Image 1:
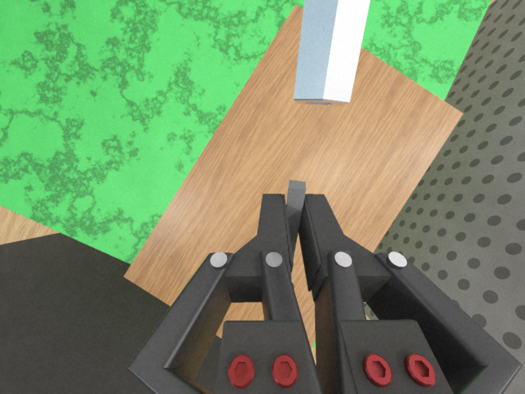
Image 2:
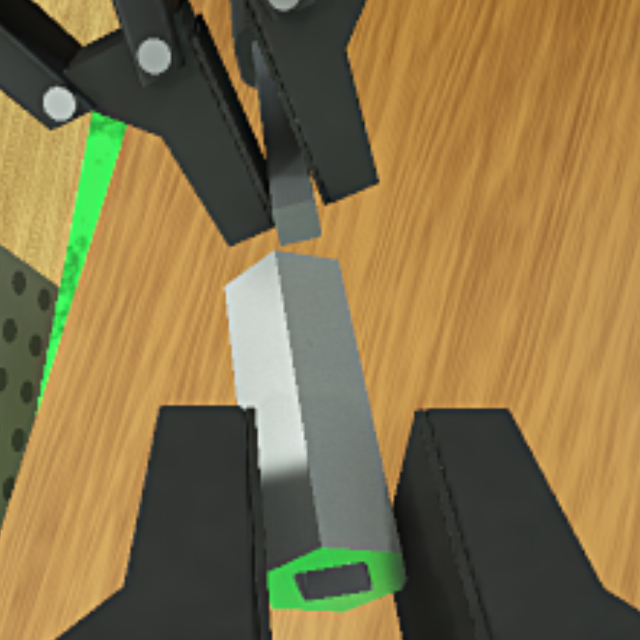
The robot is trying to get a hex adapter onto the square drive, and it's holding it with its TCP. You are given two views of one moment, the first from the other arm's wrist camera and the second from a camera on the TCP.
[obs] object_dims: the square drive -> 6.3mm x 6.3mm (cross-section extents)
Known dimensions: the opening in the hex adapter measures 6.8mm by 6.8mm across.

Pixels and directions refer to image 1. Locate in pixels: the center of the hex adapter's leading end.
[319, 103]
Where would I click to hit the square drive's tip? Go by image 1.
[297, 184]
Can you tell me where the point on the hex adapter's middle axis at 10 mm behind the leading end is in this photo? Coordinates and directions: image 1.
[326, 57]
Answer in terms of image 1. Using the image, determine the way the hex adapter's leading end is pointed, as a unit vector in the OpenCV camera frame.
[-0.07, 0.94, 0.34]
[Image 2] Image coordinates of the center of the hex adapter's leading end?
[286, 293]
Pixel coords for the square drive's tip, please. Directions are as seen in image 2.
[297, 223]
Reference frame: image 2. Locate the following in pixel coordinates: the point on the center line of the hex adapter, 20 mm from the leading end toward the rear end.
[310, 435]
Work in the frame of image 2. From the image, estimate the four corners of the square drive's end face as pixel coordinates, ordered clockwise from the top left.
[271, 209], [314, 199], [322, 236], [280, 246]
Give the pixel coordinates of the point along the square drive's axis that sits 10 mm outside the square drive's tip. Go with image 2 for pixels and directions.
[303, 260]
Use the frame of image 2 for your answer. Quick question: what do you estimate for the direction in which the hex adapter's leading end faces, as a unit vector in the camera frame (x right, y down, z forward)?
[-0.06, -0.82, 0.58]
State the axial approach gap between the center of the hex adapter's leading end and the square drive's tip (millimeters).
29.1
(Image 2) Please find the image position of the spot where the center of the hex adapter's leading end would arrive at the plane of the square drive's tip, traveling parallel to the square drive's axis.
[271, 174]
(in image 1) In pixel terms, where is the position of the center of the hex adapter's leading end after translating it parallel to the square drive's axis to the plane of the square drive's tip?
[302, 197]
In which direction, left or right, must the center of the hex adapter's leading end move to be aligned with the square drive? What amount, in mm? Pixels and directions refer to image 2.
2.6 mm right
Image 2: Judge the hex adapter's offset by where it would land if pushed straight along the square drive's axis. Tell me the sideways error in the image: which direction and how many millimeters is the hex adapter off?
Left, 2.6 mm
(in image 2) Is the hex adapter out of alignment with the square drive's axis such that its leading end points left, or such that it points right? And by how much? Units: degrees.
1° left
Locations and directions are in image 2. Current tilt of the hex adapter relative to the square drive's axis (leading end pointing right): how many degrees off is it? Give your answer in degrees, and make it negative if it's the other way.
-1
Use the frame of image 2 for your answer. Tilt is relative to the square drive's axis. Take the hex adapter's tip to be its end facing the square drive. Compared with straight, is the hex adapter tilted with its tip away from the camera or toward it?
It's tilted with its tip toward the camera.
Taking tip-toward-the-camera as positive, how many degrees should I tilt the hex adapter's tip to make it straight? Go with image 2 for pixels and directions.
-13 degrees
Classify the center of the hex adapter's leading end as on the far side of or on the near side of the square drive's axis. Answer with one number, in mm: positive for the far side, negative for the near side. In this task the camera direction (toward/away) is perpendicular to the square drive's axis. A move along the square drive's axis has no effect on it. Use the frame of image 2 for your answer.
-8.5
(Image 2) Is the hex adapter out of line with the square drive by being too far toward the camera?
Yes
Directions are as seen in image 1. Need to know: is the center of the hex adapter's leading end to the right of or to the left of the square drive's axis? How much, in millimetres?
2.6 mm right
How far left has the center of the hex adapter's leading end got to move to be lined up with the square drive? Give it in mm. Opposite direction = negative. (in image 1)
+2.6
